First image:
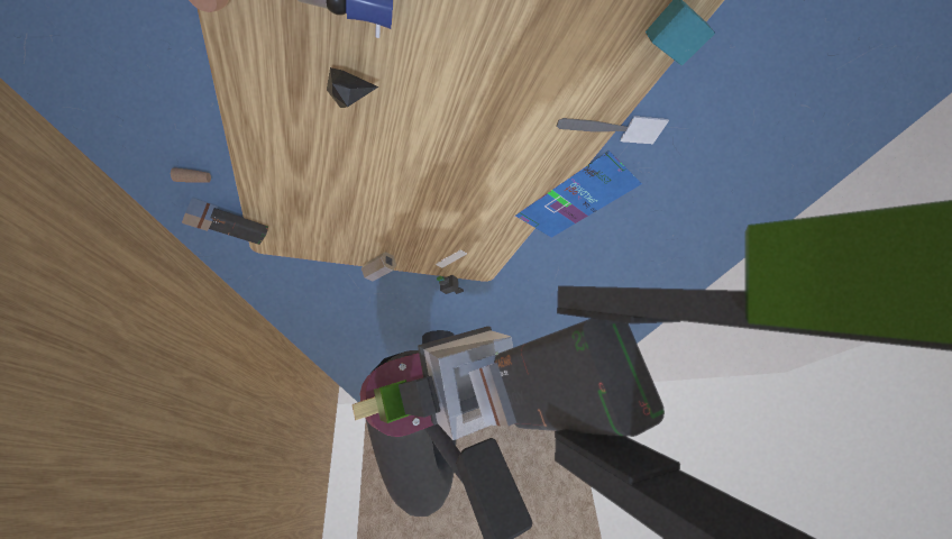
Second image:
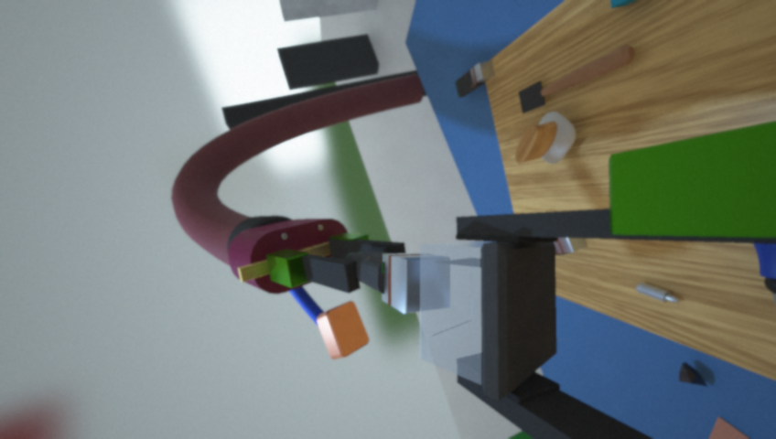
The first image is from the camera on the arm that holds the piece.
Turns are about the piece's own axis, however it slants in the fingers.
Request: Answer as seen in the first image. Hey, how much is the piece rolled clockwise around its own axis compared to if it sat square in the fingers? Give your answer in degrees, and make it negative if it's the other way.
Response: -14
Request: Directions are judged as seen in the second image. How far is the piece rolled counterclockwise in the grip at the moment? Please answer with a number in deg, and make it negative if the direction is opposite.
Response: -14
